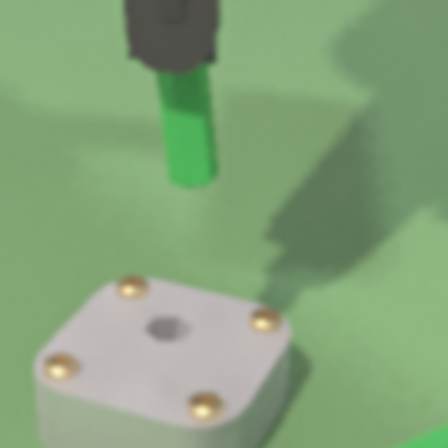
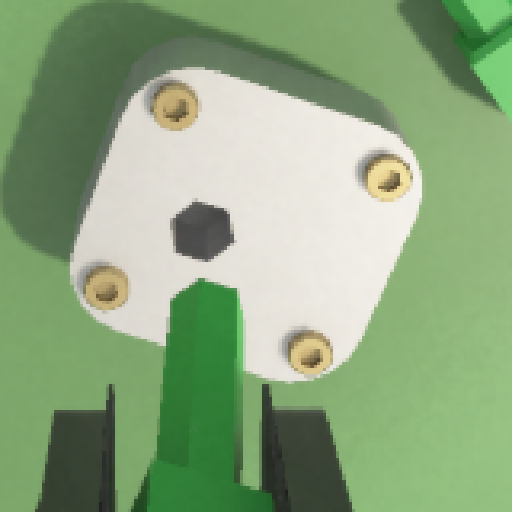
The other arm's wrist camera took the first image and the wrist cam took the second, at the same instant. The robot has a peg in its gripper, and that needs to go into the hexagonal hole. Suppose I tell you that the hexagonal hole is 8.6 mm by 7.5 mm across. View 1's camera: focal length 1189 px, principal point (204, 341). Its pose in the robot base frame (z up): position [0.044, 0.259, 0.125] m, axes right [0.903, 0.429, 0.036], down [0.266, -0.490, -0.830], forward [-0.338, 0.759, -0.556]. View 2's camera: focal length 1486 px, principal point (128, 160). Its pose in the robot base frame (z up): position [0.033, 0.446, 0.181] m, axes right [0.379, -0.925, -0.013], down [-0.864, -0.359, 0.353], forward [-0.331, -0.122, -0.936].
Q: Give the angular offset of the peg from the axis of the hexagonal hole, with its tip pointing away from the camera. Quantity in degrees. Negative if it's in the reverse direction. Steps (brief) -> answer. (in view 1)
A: Tip at (194, 181)
10 mm back along its center line: (187, 120)
If it were straight, that would be at (196, 122)
The difference has a component of 1.9 px away from the camera
At about 2.62 px/mm, that's 1.9 / 2.62 = 0.7 mm
Its back end leans asin(0.7 / 10) = 4° that way, so its tip points towards the camera
Answer: -4
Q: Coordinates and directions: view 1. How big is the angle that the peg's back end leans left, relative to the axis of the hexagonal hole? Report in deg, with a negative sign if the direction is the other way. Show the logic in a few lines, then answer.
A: Tip at (194, 181)
10 mm back along its center line: (187, 120)
If it were straight, that would be at (196, 122)
The difference has a component of 8.8 px left
At about 6.51 px/mm, that's 8.8 / 6.51 = 1.4 mm
Its back end leans asin(1.4 / 10) = 8° that way, so its tip points right
Answer: 8
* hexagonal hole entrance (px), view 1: (168, 328)
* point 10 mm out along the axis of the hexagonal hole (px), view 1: (169, 278)
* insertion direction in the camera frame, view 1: [-0.04, 0.83, 0.56]
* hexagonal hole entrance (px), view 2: (201, 231)
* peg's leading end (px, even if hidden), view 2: (207, 307)
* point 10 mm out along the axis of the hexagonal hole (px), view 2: (204, 265)
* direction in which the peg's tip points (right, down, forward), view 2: [0.08, -0.48, 0.87]
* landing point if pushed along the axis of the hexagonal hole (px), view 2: (199, 204)
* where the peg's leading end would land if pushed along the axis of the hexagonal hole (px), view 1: (189, 329)
